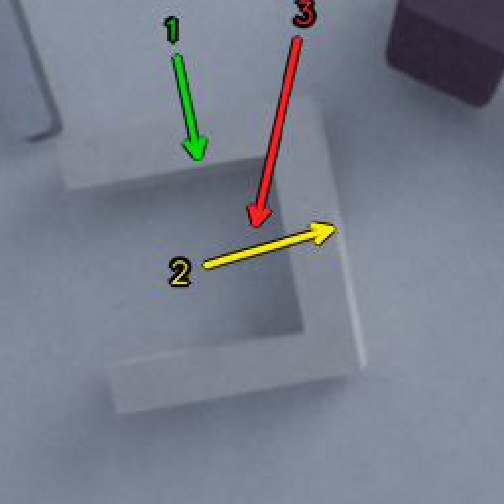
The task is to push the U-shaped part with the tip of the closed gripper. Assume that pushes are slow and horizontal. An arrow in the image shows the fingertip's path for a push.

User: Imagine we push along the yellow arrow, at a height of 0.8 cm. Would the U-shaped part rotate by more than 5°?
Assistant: No.

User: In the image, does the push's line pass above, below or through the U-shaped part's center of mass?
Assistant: Through it

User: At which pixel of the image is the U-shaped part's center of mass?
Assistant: (245, 253)

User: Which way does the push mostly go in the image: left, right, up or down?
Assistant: right
